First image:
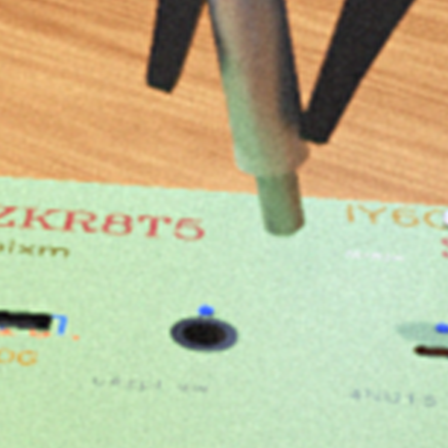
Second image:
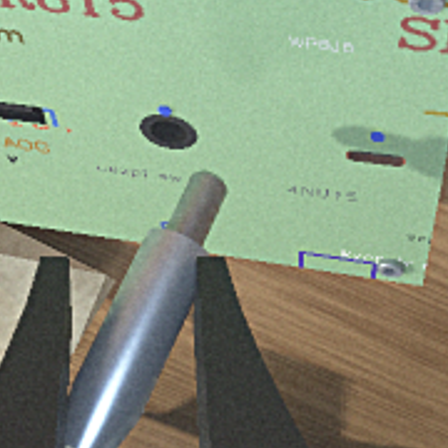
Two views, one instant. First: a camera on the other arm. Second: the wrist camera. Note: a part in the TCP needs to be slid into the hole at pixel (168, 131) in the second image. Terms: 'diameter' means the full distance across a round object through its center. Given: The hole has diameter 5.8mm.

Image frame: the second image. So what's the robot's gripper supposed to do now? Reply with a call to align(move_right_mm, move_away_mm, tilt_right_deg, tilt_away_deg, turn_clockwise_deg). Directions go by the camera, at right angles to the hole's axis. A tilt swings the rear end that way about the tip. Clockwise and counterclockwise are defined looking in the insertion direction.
align(-7.7, 9.5, 11, -8, 0)
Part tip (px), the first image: x=285, y=229
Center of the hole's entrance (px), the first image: x=204, y=334
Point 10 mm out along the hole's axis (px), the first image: x=208, y=266
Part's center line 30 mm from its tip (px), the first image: x=249, y=22
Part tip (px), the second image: x=211, y=178
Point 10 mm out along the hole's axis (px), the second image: x=153, y=187
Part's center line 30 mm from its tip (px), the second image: x=117, y=377
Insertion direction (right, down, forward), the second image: [0.23, -0.77, 0.59]
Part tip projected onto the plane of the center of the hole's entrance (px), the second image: x=227, y=109
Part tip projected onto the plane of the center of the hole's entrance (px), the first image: x=278, y=309
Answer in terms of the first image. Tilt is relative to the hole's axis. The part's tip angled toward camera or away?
away
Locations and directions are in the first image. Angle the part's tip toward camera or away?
toward
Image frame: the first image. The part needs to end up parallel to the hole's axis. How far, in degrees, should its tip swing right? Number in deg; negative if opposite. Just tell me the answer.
-12.5
